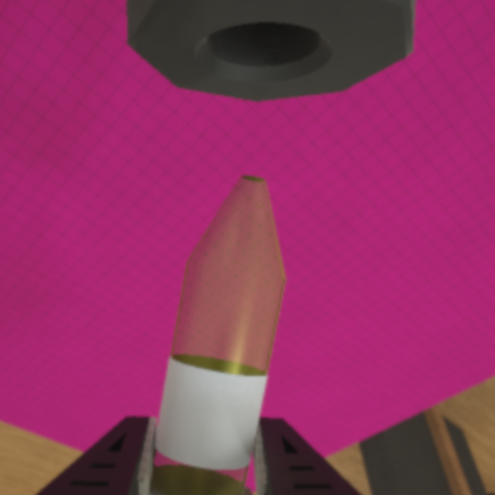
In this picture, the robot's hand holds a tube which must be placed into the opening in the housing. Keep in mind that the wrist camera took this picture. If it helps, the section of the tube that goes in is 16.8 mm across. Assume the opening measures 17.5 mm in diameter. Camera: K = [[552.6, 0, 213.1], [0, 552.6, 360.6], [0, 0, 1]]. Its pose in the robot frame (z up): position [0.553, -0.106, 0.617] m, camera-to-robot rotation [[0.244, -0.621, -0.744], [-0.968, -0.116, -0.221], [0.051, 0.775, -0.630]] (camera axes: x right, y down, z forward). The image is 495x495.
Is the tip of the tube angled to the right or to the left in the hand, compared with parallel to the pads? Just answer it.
Right

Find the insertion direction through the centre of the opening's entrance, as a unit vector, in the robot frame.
[0.71, 0.13, -0.70]

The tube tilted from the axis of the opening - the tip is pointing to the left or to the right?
Right

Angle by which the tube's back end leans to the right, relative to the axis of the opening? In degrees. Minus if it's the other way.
-10

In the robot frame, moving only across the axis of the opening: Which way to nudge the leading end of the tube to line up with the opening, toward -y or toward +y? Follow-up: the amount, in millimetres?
-y, 0.3 mm

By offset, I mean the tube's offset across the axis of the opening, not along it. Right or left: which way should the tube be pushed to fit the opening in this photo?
It should be pushed to the right.

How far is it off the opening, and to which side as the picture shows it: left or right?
1.1 mm to the left

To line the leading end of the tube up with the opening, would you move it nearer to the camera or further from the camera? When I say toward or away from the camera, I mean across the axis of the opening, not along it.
Nearer

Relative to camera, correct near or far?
Near

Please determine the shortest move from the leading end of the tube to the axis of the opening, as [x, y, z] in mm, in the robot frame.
[2.1, -0.3, 2.1]
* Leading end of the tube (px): (253, 178)
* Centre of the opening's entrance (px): (262, 56)
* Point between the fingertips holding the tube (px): (204, 428)
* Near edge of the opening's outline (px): (263, 28)
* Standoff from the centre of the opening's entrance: 17.8 mm
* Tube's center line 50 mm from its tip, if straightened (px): (247, 475)
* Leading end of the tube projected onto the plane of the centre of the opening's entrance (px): (255, 63)
